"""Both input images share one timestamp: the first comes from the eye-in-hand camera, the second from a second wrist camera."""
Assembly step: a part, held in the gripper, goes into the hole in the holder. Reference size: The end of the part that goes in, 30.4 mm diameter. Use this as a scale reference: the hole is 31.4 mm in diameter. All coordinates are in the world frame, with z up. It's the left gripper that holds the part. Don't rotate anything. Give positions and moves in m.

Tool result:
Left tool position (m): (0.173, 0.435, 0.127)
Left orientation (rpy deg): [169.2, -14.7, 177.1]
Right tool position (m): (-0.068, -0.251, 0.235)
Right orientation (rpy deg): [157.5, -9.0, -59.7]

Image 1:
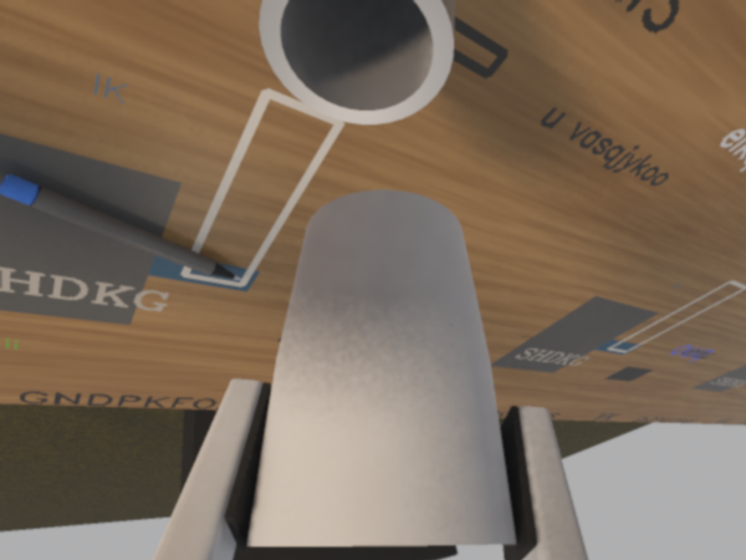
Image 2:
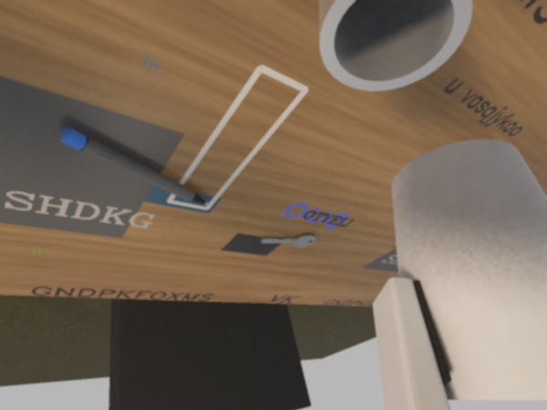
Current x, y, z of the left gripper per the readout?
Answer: (0.173, 0.435, 0.127)
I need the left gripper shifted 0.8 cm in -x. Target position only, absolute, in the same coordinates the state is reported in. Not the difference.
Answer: (0.165, 0.435, 0.127)
